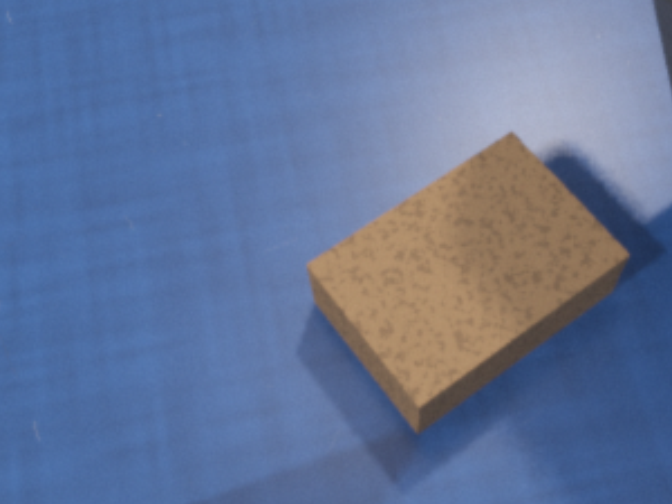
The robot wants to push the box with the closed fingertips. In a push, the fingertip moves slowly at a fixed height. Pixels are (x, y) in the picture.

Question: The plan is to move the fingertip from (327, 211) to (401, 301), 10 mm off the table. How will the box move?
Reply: It slides, and turns counterclockwise by about 30° (seen from above).
